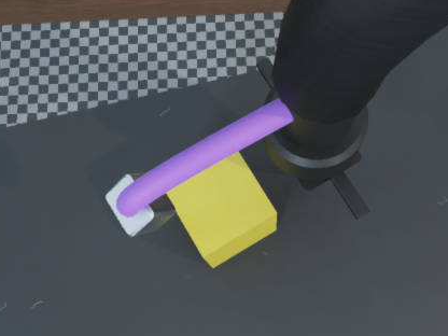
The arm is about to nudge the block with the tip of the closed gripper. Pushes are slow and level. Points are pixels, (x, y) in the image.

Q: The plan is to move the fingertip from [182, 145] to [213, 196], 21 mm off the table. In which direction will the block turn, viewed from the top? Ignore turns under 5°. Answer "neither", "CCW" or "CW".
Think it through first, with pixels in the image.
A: In the image, it goes mostly down.
The center of mass is at [222, 209]. Projected to the push's height, it's at [224, 213].
The push's line passes through the center of mass.
Pushing down, through the center of mass, slides it with almost no turn.
Answer: neither
